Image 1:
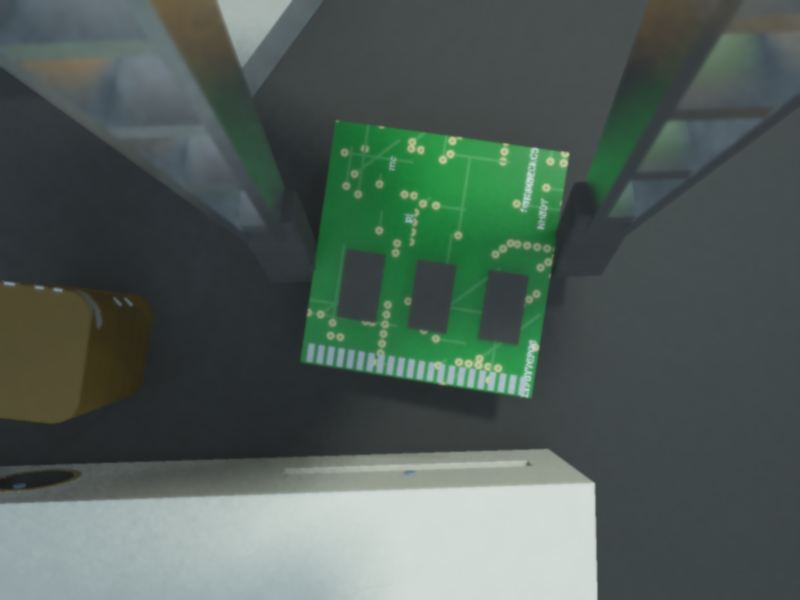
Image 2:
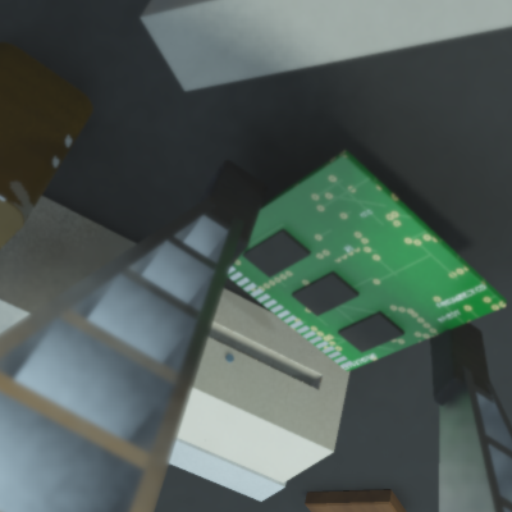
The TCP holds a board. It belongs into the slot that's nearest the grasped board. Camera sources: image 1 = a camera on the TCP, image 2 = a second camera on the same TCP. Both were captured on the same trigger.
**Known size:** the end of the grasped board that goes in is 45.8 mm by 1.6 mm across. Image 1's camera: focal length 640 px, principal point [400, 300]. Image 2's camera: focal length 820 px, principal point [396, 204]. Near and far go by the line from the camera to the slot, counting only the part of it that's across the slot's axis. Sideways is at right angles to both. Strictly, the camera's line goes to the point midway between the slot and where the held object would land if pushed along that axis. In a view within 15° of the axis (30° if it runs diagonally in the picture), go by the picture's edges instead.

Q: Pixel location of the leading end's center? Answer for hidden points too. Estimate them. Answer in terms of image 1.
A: [414, 379]

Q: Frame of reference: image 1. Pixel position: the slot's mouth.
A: [408, 467]

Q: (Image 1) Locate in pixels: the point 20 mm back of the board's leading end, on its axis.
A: [430, 279]

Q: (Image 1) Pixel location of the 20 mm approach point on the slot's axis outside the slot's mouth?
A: [406, 365]

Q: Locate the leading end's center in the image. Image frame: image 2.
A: [275, 312]

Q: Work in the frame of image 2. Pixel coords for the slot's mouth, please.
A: [235, 340]

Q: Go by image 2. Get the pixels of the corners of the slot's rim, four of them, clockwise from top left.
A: [145, 288], [321, 375], [318, 389], [139, 302]

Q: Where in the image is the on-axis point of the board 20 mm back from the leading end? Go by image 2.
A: [333, 282]

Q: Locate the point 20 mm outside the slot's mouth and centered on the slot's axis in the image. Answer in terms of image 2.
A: [276, 303]

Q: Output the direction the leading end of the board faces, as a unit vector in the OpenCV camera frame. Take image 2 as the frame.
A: [-0.70, 0.39, 0.60]

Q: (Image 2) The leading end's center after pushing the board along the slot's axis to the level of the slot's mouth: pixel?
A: [240, 343]

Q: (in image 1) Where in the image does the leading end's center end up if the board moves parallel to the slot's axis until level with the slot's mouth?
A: [416, 466]

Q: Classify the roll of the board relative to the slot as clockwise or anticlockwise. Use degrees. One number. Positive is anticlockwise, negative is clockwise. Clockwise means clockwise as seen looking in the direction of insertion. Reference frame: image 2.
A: -6

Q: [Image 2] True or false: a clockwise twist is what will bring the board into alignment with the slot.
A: False

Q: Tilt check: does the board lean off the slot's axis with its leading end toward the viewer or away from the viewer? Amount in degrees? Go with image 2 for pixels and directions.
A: 2 degrees toward

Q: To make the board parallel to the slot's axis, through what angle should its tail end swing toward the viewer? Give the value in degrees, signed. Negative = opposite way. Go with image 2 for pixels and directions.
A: 2

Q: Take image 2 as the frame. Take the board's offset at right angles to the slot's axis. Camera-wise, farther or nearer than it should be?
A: Farther

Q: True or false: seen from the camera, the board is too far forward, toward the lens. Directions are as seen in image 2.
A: False

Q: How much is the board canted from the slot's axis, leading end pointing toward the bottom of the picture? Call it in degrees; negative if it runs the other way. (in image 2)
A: -10

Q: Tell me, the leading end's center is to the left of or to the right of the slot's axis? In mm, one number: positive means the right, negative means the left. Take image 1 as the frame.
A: 1.6

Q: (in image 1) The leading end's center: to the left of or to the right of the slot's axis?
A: right
